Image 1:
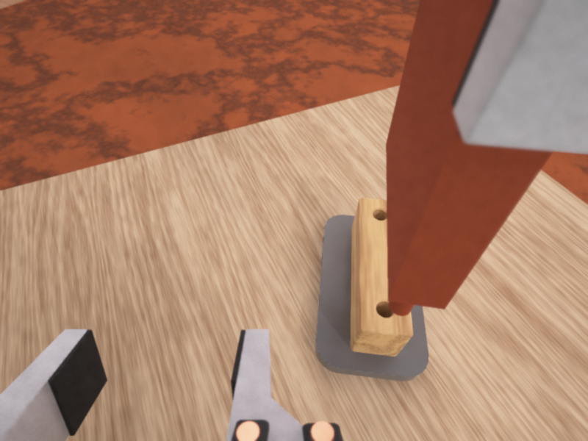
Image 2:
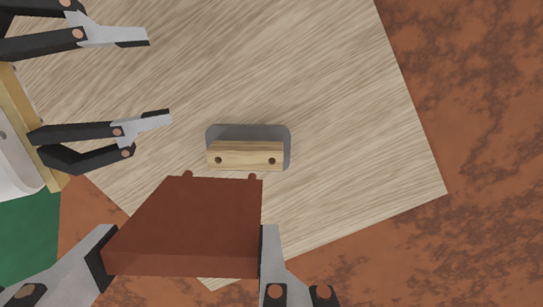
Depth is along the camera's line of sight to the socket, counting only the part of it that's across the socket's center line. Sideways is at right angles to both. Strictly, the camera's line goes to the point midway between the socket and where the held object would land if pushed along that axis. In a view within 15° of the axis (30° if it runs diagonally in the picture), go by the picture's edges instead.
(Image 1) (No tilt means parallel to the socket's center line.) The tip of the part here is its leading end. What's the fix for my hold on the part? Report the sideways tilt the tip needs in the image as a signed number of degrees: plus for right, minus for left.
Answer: -3°
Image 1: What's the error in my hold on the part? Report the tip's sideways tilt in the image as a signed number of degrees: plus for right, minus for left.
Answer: 3°
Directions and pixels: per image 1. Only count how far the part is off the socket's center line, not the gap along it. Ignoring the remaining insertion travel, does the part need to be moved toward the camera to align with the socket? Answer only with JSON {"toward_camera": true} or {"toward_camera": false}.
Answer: {"toward_camera": false}
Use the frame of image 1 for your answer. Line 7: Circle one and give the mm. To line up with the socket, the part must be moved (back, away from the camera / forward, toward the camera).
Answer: Back, away from the camera, 14 mm
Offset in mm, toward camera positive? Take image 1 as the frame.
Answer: 14 mm
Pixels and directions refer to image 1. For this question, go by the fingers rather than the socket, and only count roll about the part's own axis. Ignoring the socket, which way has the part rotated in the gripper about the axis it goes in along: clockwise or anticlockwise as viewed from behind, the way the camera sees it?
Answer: clockwise
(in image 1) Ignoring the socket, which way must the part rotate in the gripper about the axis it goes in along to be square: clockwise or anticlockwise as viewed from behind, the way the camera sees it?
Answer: anticlockwise
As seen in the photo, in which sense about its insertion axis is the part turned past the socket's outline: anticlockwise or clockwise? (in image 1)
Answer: clockwise
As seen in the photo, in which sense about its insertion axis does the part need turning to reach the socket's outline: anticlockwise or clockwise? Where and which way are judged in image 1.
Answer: anticlockwise
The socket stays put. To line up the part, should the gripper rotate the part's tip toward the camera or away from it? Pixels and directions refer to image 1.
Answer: Rotate the tip 2° away from the camera.
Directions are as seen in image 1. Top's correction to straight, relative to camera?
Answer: 2° toward the camera.
